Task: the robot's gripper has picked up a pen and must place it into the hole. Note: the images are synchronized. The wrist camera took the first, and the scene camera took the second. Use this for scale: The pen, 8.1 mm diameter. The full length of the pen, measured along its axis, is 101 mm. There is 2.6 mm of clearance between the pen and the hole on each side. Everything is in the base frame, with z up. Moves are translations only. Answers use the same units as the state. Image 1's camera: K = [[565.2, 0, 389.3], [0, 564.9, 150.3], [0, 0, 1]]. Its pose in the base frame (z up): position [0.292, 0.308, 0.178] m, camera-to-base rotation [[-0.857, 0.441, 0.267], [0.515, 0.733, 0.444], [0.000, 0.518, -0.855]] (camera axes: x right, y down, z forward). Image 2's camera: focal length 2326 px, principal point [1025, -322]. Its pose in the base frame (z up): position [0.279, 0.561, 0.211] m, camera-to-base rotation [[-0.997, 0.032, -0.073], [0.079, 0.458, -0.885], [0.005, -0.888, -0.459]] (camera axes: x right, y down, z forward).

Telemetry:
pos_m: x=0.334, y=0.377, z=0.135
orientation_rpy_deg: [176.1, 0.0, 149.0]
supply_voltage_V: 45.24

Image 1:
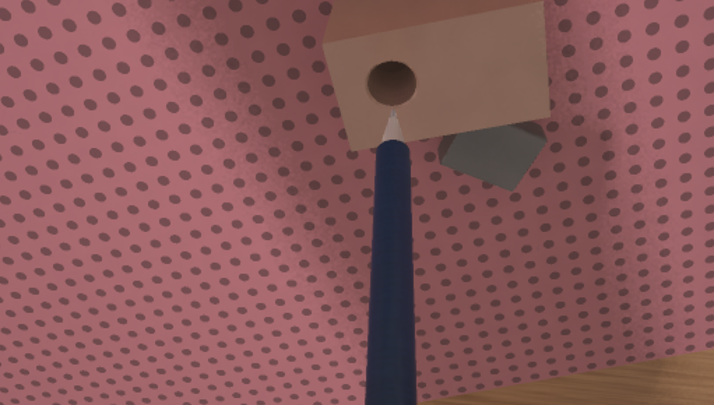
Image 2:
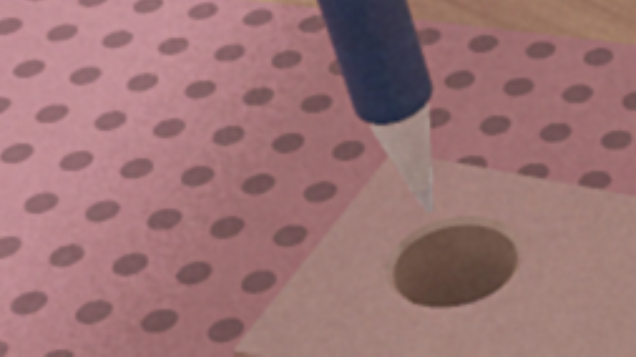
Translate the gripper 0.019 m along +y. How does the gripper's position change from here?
x=0.000, y=0.019, z=0.000
